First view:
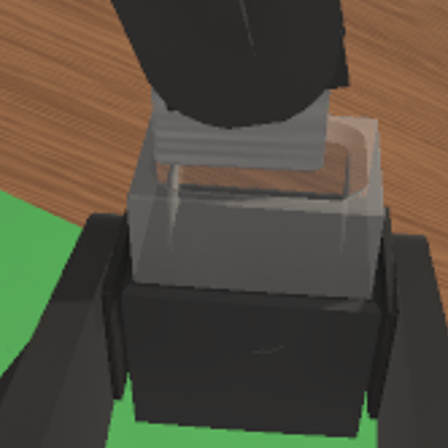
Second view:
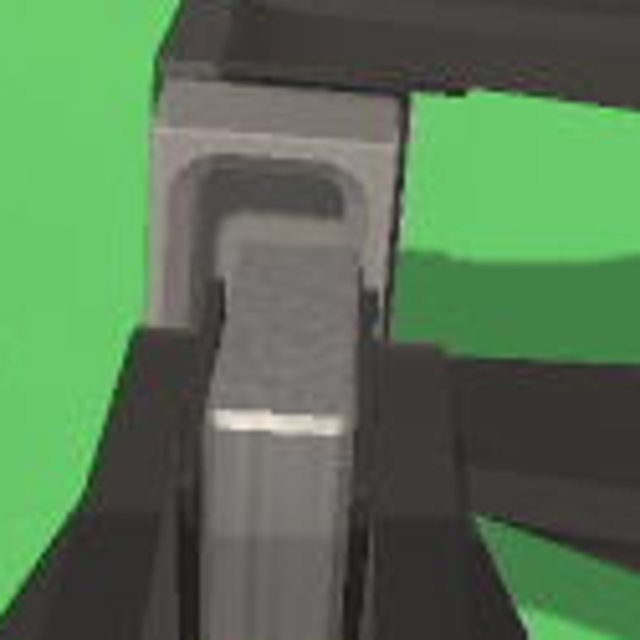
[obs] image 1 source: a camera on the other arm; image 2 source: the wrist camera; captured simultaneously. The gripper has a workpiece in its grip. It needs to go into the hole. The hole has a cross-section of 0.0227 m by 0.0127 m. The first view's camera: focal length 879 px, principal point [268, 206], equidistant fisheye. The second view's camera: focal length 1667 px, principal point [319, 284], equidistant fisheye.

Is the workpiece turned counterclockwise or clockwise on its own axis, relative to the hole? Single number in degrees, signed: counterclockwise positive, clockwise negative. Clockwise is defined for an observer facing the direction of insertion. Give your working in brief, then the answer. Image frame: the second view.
Across its tip, its midline runs from [246, 348] to [343, 353]
Matched to the hole, that would run from [246, 346] to [343, 355]
So it's rolled about 2° counterclockwise
So: 2
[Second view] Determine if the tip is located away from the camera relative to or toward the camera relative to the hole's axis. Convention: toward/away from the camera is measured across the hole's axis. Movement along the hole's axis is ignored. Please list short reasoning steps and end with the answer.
The second view: tip at [294, 350], hole at [261, 307]
The first view: tip at [240, 147], hole at [260, 153]
Let g be the gap along the axis, d the offset away from the second view's camera, and s the offset to the right in the second view
s ≈ 3.2 mm
In the second view it looks 3.1 mm out along the axis: 0.41 g + 0.91 d - 0.03 s = 3.1
In the first view it looks 0.6 mm out along the axis: 0.81 g + 0.05 d - 0.59 s = 0.6
Solving: g = 2.9 mm, d = 2.2 mm
So: Away
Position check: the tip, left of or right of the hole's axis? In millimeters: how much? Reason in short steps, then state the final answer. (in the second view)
Tip at [294, 350], hole at [261, 307]
Gap along the axis ≈ 2.9 mm
Pushed straight in, it lands at [296, 336]
Its miss has a component of 37.8 px right
Scale that way ≈ 11.86 px/mm
Offset = 37.8 / 11.86 = 3.2 mm
So: Right, 3.2 mm
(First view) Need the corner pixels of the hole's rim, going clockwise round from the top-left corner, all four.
[177, 119], [350, 130], [352, 191], [163, 178]
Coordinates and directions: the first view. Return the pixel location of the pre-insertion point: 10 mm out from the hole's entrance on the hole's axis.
[263, 85]
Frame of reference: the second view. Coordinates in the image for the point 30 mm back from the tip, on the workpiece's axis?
[273, 542]
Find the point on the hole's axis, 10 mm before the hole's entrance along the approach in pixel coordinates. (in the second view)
[253, 359]
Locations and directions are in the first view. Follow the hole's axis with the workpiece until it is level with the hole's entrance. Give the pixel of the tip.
[239, 167]
